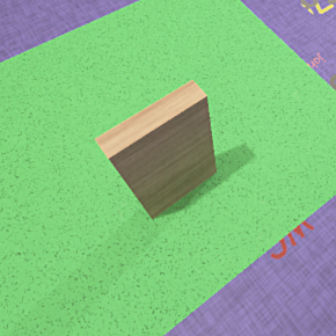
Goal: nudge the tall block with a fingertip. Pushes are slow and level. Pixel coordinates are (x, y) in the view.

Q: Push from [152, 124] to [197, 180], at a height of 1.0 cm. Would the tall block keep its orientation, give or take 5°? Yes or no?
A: No

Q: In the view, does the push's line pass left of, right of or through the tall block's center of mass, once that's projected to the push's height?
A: Right of it

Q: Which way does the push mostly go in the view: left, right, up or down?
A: down
